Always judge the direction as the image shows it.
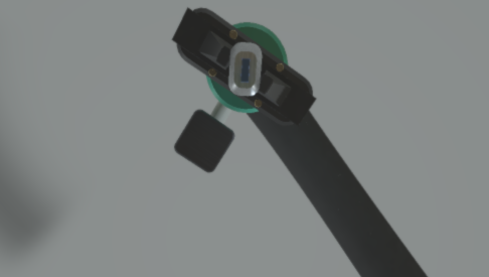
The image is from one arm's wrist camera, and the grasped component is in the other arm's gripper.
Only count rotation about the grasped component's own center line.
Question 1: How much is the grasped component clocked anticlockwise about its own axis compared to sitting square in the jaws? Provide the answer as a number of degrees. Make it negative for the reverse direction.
29
